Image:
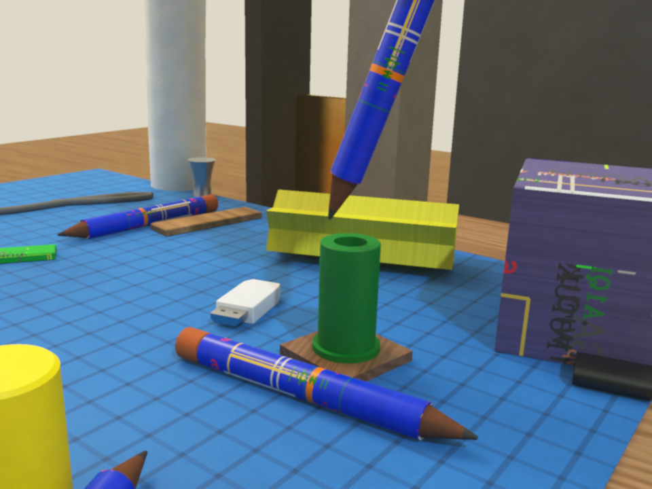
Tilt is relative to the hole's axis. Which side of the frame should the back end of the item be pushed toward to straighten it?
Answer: Left
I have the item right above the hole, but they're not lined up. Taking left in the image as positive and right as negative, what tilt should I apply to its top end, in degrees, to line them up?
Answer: 19°
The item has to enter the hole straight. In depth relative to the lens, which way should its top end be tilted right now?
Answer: Toward the lens
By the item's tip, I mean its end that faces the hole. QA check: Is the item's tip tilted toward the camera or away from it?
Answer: The tip is tilted 2° toward the camera.
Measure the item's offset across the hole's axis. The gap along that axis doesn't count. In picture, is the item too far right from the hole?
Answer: No
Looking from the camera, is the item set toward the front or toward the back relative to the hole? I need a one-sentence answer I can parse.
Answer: It is set toward the back.
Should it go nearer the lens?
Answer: Yes
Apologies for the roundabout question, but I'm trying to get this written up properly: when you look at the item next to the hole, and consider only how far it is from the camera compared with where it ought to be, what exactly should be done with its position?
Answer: Move it closer to the camera
